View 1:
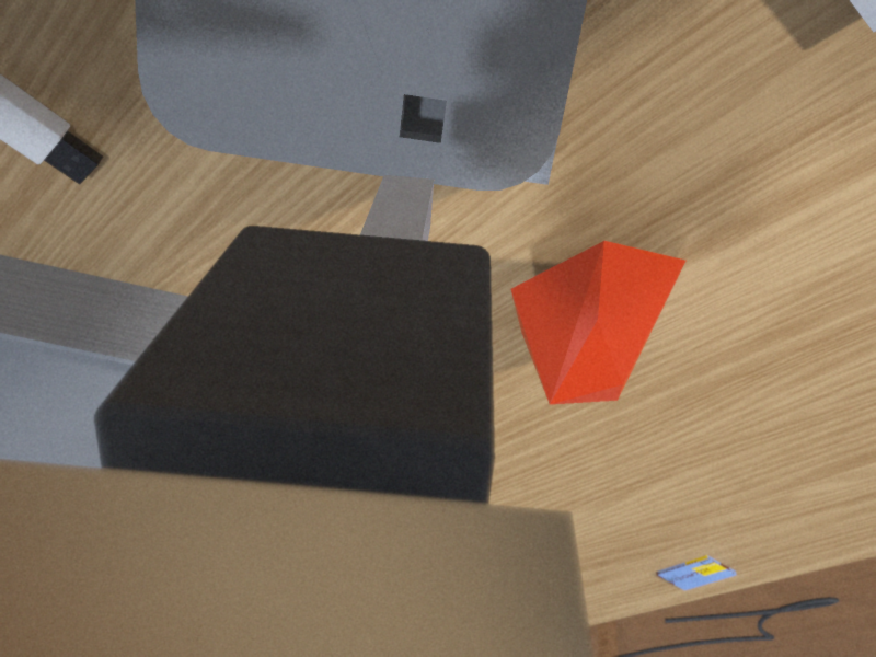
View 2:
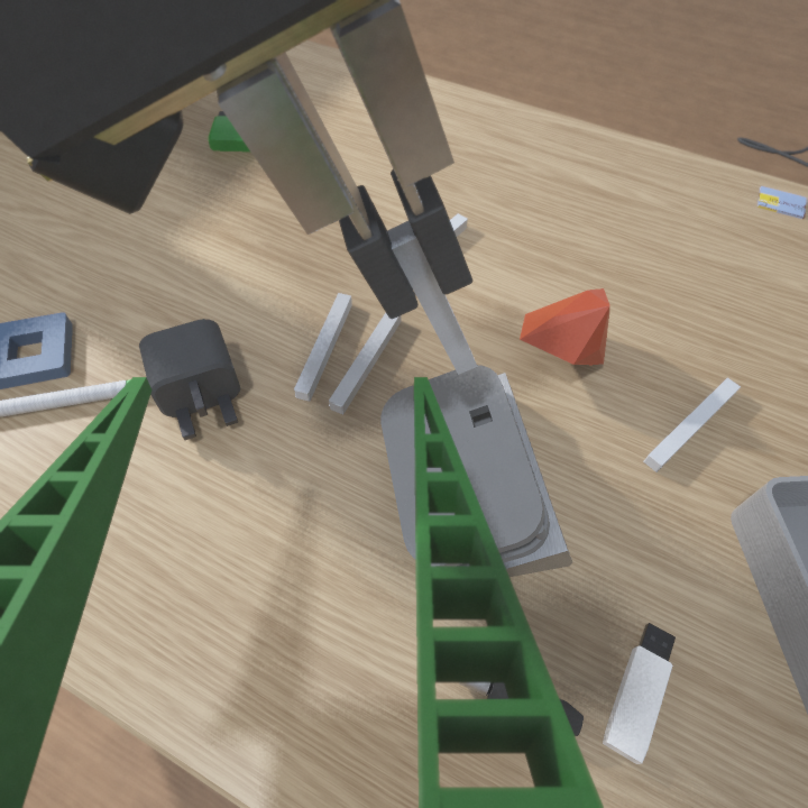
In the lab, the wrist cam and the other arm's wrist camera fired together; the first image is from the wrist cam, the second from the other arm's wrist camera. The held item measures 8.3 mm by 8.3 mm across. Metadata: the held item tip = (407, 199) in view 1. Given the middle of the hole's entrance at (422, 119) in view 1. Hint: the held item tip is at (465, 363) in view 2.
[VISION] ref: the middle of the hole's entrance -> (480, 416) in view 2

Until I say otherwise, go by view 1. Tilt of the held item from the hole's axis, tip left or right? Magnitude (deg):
0 deg

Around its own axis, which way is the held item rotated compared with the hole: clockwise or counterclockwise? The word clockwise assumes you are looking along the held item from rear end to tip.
counterclockwise

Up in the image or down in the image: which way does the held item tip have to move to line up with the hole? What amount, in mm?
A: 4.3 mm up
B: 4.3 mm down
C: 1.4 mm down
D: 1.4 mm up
A

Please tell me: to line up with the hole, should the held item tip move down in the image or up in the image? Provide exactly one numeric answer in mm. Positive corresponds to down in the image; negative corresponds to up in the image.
-4.3
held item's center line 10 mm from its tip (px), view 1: (402, 219)
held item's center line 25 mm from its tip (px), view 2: (447, 328)
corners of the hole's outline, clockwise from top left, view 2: (469, 411), (487, 404), (492, 421), (473, 427)
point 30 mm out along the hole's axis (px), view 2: (464, 384)
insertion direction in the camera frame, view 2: [0.34, 0.46, 0.82]
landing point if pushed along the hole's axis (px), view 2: (488, 411)
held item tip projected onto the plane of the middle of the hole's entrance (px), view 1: (425, 138)
